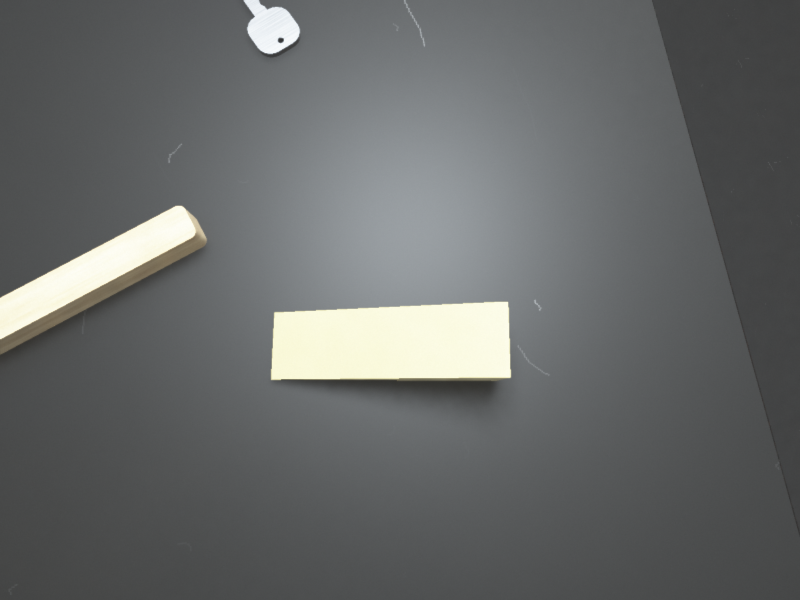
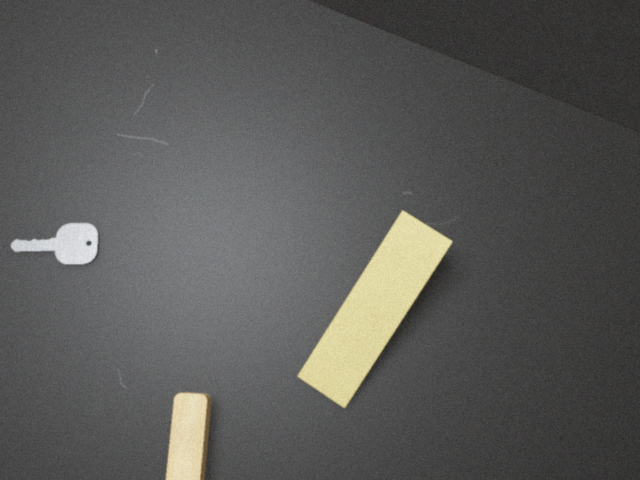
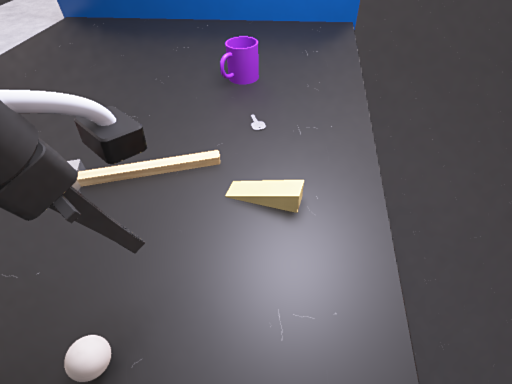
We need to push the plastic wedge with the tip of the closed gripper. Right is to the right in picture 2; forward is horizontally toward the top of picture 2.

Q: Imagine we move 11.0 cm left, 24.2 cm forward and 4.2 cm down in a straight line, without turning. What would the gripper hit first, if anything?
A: Nothing
